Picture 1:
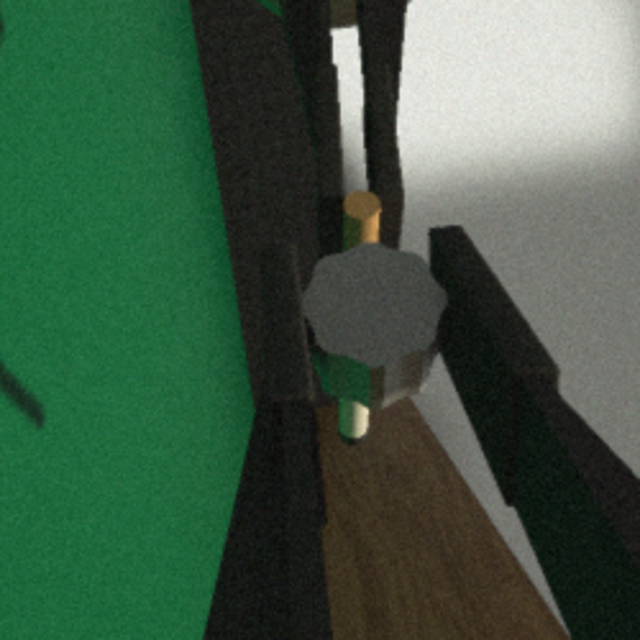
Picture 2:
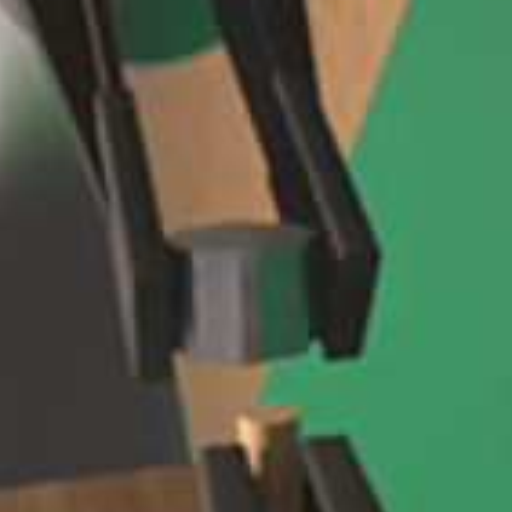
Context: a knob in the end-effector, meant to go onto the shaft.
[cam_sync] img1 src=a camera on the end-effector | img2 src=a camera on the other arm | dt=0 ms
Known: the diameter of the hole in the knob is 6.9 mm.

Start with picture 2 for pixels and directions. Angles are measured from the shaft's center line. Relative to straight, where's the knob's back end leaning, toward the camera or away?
It's leaning toward the camera.

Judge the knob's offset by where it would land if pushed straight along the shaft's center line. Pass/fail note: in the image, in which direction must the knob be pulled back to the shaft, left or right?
Right

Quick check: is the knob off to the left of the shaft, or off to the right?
It's off to the left.

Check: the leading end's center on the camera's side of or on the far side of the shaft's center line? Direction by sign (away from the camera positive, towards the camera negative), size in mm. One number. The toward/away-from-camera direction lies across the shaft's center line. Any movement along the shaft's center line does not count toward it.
29.5

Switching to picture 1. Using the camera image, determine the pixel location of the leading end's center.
[372, 348]

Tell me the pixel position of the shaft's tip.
[361, 204]

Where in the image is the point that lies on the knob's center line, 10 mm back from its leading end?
[372, 317]

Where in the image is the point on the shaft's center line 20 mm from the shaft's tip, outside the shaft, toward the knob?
[364, 129]

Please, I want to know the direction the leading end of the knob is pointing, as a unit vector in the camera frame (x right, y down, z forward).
[0.09, 0.58, 0.81]

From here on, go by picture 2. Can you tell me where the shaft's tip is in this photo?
[269, 413]

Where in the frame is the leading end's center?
[242, 342]

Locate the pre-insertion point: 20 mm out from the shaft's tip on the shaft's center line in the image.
[260, 232]

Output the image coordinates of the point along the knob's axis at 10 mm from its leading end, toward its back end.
[240, 271]

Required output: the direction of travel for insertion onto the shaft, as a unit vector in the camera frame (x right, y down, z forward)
[0.07, 0.93, 0.36]

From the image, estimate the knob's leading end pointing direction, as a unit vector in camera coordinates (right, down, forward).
[0.05, 0.92, 0.39]

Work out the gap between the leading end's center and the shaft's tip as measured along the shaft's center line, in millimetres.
0.6

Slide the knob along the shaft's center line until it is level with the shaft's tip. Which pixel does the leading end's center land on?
[243, 347]

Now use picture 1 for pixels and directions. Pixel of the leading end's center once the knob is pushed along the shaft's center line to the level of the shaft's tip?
[372, 350]

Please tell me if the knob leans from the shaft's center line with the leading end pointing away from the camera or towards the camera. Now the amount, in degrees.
2° towards

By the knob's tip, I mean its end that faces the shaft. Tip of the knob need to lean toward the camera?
No
